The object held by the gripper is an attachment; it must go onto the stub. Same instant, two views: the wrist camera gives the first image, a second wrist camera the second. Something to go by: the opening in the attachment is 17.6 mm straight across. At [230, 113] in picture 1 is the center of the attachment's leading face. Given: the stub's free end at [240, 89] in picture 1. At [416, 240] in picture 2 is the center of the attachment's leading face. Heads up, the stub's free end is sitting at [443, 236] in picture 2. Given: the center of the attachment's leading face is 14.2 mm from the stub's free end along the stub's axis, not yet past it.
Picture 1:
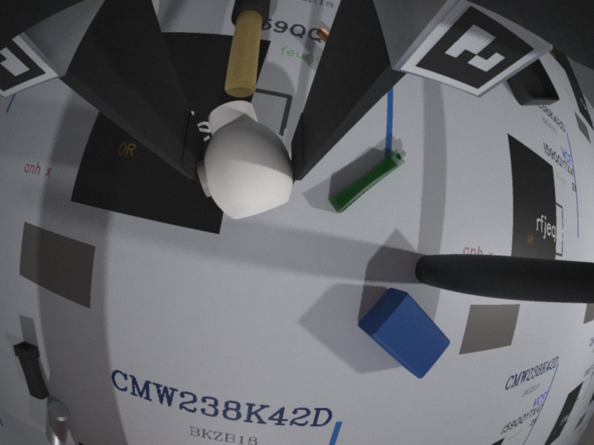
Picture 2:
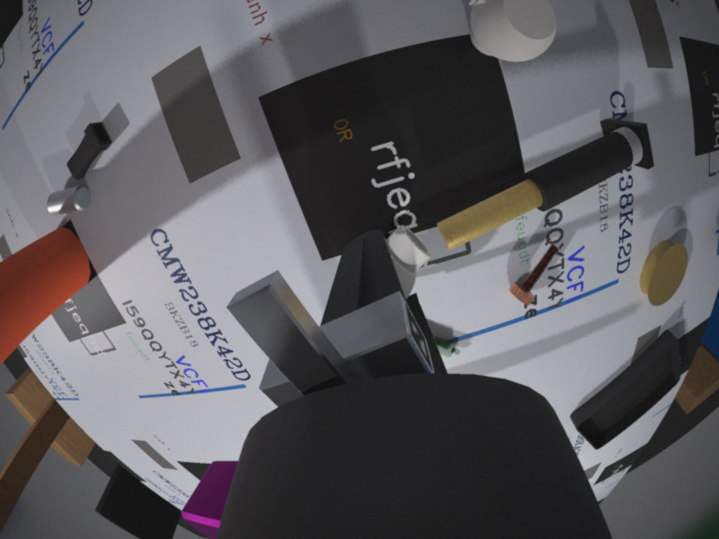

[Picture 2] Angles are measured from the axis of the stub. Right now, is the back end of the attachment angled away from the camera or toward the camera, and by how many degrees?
Away from the camera, 9 degrees
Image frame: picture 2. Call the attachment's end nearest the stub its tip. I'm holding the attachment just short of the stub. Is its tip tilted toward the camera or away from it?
Toward the camera.
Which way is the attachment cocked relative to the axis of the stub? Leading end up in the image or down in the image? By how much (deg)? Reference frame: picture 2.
up, 17°
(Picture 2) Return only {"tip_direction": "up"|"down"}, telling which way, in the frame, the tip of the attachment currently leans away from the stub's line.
{"tip_direction": "up"}
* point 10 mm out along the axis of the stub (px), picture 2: [426, 244]
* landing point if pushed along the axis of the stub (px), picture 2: [439, 229]
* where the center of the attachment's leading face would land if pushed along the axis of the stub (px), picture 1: [233, 91]
